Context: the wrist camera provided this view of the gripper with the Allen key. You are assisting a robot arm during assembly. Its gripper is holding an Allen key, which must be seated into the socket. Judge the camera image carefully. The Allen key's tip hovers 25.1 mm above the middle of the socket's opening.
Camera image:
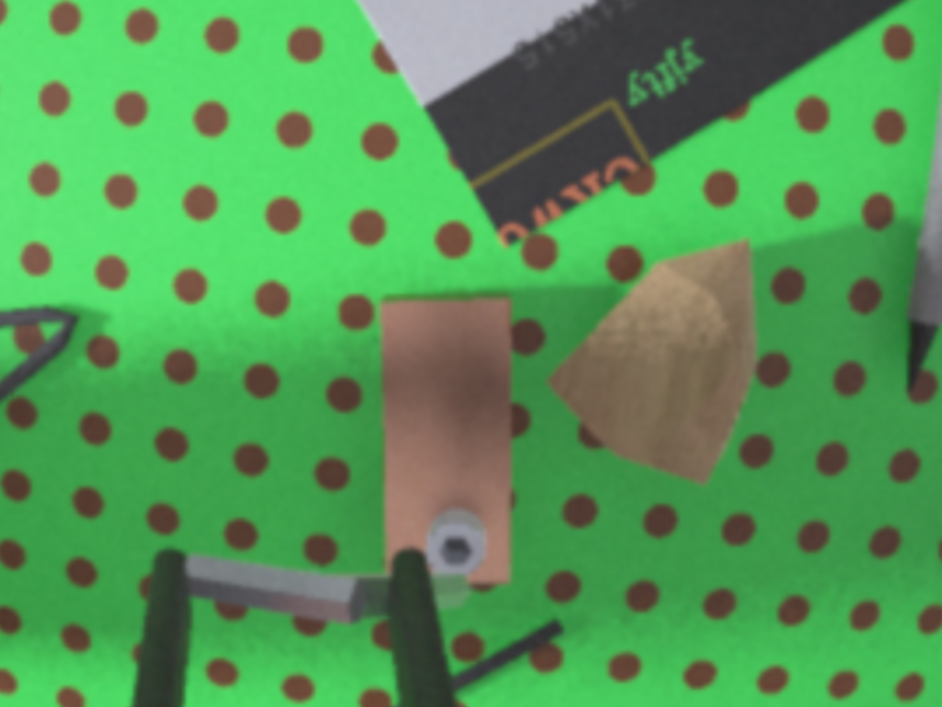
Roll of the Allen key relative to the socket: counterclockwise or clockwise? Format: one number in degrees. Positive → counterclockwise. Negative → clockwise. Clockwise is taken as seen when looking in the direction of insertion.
-4
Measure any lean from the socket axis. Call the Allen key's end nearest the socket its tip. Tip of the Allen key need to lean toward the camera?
Yes
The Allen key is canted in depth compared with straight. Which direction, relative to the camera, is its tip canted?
Away from the camera
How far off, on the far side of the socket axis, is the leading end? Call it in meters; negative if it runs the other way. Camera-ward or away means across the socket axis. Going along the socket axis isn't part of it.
-0.0022
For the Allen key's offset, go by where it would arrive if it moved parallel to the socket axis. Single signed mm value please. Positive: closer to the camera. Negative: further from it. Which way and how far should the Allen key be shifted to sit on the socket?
-2.2
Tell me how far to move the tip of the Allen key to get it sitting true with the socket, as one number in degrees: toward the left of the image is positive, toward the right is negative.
15°
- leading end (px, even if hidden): (454, 589)
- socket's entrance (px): (455, 551)
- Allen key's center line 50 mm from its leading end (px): (362, 596)
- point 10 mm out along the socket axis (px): (454, 569)
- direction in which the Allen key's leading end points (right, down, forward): [0.42, 0.33, 0.85]
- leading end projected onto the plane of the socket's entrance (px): (457, 541)
